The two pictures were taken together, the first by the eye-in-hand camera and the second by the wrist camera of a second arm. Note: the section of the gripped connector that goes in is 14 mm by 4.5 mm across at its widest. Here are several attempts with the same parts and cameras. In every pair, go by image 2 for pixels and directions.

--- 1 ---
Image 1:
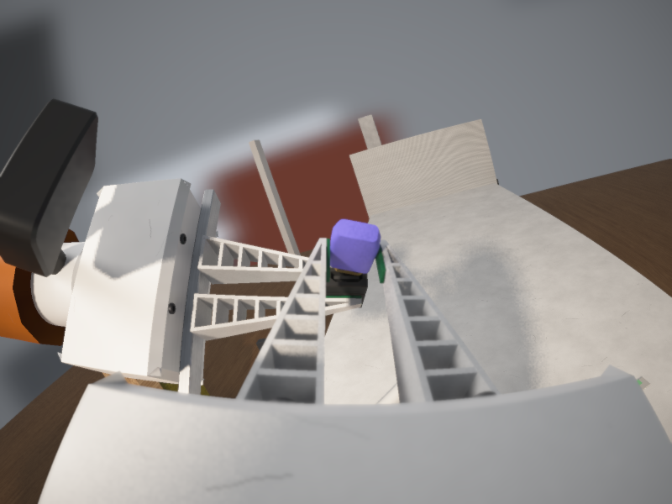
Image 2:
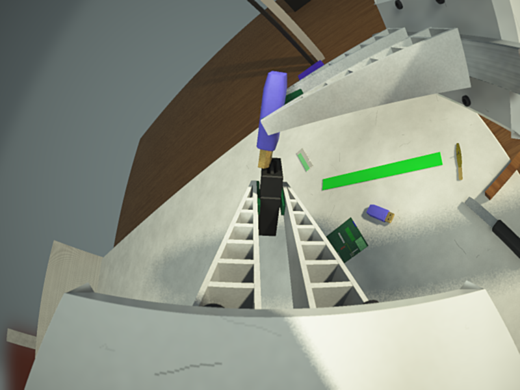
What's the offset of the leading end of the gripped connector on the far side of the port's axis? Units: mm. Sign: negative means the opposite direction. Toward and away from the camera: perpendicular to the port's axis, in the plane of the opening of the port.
0.6

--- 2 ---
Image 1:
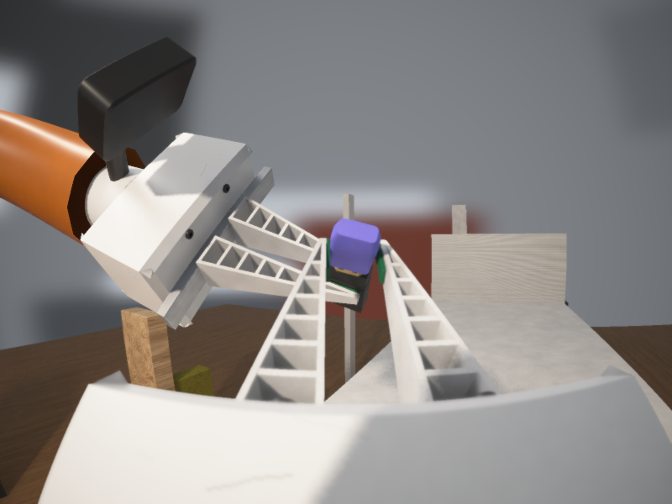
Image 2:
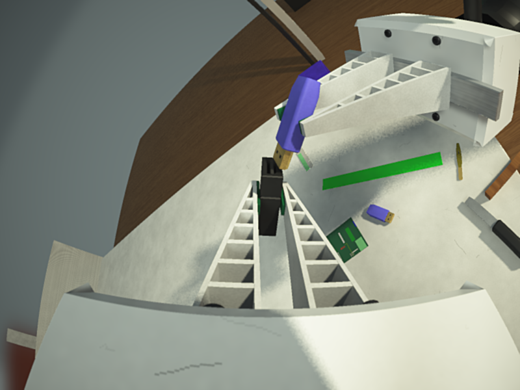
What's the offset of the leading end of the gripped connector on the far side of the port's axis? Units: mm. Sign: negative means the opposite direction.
0.7

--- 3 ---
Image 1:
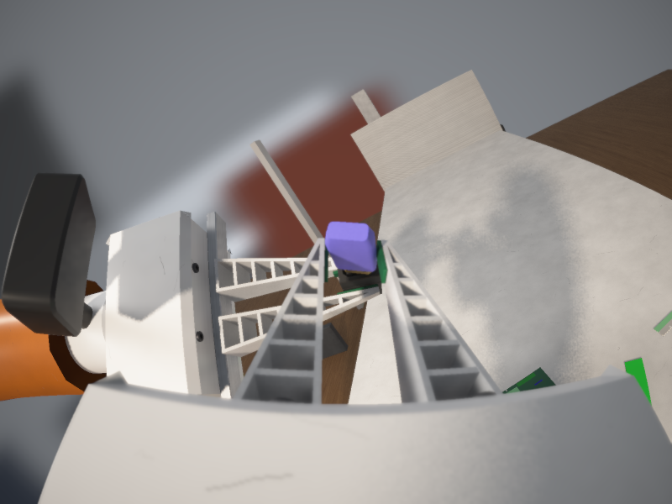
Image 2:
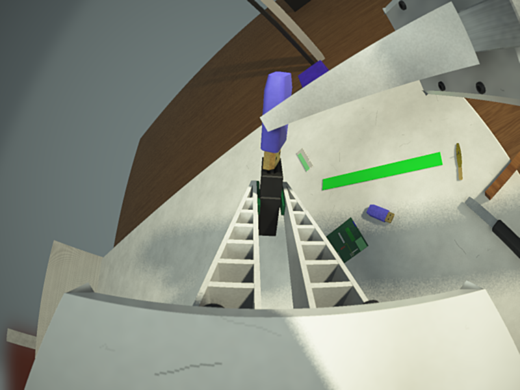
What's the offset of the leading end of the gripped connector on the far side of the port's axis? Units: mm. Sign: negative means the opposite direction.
0.0

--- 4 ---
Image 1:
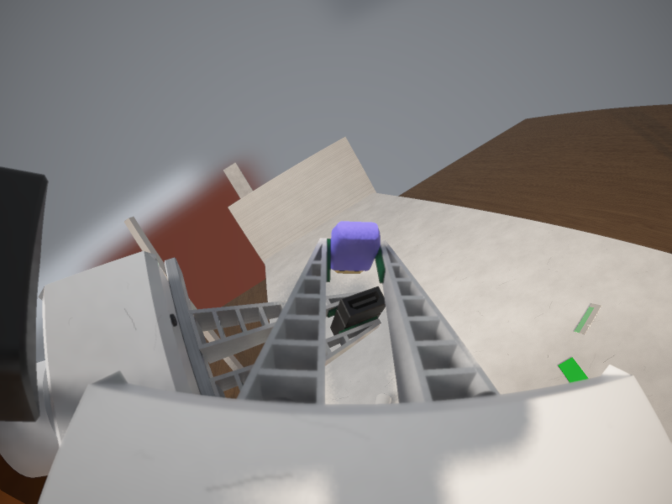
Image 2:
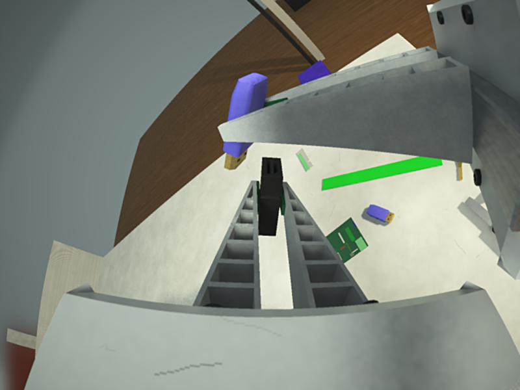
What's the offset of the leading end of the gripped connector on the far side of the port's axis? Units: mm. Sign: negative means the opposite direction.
-0.2

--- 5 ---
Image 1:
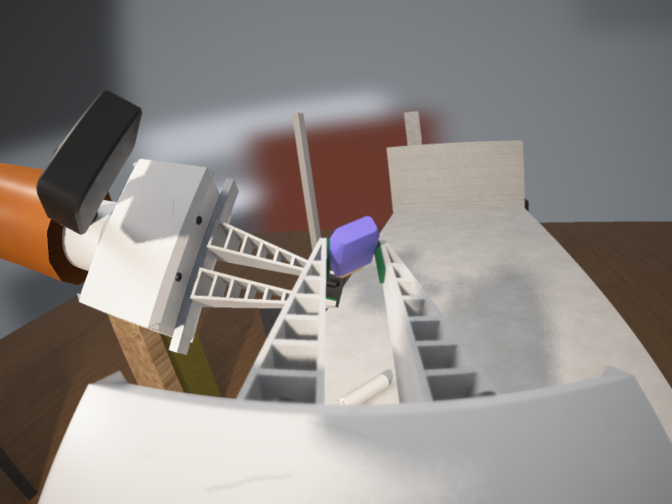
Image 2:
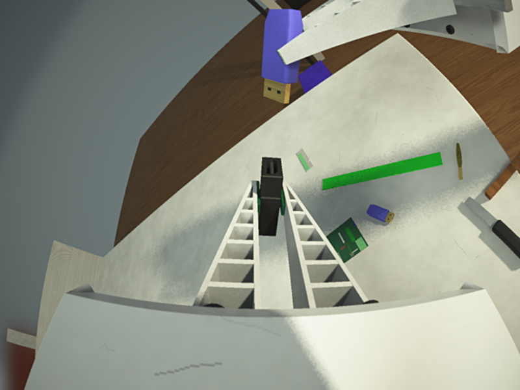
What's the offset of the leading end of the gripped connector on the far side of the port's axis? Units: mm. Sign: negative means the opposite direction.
10.6
